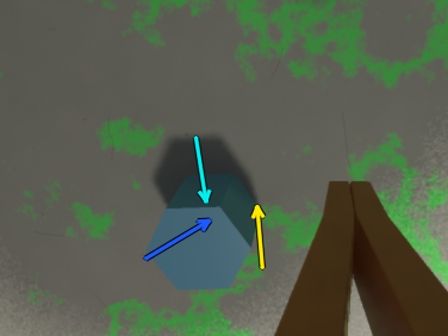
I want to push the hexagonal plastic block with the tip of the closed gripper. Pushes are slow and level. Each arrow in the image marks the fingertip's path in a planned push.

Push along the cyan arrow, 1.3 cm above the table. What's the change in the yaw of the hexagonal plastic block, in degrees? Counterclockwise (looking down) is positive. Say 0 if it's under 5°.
0
